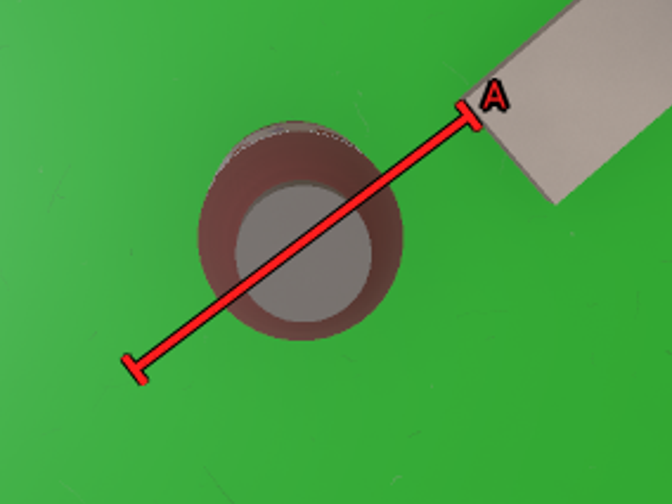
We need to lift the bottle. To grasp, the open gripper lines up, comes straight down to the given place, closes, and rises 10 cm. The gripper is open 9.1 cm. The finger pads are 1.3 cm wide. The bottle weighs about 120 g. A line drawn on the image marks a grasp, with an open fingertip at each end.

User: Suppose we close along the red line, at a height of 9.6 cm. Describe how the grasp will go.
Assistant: It's held firmly, and lifts cleanly.
